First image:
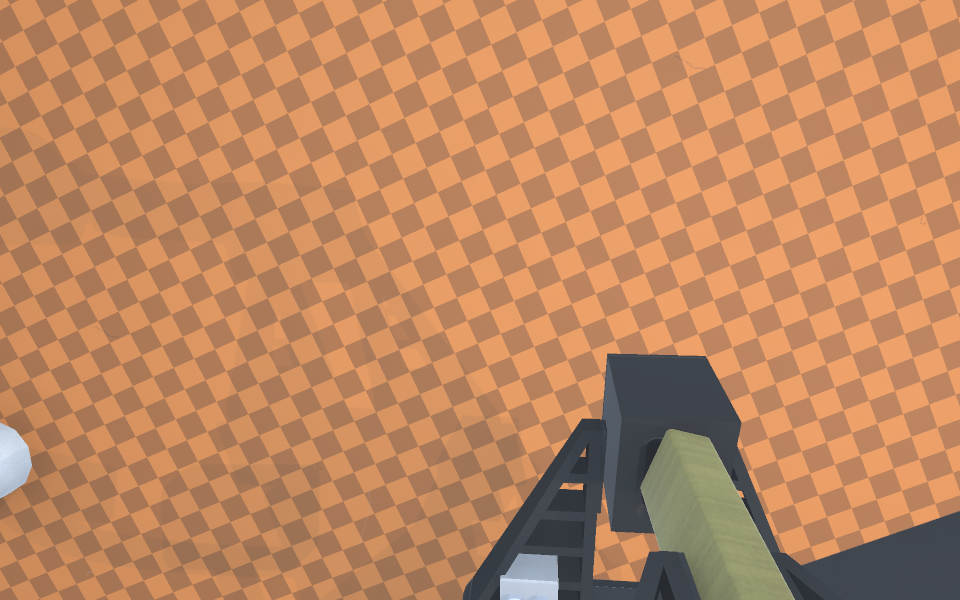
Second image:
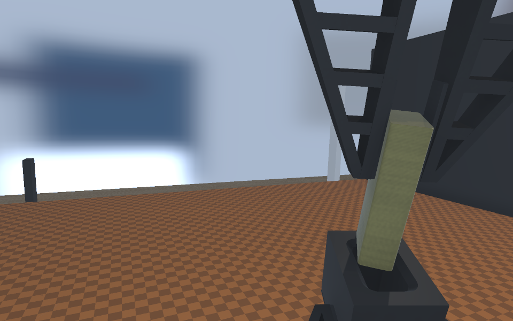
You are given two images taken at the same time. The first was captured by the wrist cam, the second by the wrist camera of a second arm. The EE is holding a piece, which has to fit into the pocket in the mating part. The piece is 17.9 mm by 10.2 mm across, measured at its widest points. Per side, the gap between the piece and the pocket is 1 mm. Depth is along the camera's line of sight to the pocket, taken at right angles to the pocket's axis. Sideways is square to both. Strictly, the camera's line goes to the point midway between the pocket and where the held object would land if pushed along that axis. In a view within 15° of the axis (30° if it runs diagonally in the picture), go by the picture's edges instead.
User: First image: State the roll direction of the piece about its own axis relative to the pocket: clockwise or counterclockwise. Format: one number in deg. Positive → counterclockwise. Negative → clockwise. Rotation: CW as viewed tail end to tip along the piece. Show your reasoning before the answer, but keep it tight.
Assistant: Across its tip, its midline runs from x=652, y=459 to x=695, y=469
Matched to the pocket, that would run from x=651, y=464 to x=697, y=464
So it's rolled about 15° clockwise
So: -15

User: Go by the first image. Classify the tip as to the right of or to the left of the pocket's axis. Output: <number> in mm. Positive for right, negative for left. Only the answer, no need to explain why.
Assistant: 1.5

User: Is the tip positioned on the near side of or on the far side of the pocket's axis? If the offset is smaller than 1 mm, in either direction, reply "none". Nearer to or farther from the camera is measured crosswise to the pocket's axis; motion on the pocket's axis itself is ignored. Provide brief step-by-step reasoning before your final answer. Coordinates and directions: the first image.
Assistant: The first image: tip at x=674, y=464, pocket at x=672, y=480
The second image: tip at x=372, y=250, pocket at x=378, y=262
Let g be the gap along the axis, d the offset away from the first image's camera, and s the offset to the right in the first image
s ≈ 1.5 mm
In the first image it looks -3.2 mm out along the axis: 0.67 g + 0.74 d - 0.01 s = -3.2
In the second image it looks 3.2 mm out along the axis: 0.79 g - 0.42 d + 0.45 s = 3.2
Solving: g = 0.6 mm, d = -4.9 mm
So: near side

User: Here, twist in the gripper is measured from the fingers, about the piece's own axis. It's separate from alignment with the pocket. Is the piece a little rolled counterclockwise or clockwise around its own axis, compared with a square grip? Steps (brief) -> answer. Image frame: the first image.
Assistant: Across its tip, its midline runs from x=652, y=459 to x=695, y=469
Square in the fingers, that would run from x=651, y=464 to x=697, y=464
So it's rolled about 15° clockwise
So: clockwise
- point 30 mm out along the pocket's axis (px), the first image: x=707, y=593
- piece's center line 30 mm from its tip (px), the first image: x=720, y=576
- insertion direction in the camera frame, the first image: [0.09, -0.41, 0.91]
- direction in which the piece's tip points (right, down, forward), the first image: [0.03, -0.41, 0.91]
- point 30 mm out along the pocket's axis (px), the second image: x=395, y=176
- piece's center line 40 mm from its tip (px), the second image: x=402, y=134
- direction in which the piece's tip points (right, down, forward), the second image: [-0.06, 0.92, 0.39]
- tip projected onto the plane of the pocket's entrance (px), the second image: x=372, y=251
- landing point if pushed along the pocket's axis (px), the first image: x=673, y=462

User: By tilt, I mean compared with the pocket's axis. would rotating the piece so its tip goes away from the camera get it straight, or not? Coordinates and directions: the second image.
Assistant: yes

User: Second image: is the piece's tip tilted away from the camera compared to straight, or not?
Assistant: no

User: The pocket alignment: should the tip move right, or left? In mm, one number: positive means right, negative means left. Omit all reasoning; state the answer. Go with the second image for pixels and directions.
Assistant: 2.4

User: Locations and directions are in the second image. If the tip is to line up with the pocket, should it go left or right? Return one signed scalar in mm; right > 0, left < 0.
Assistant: 2.4
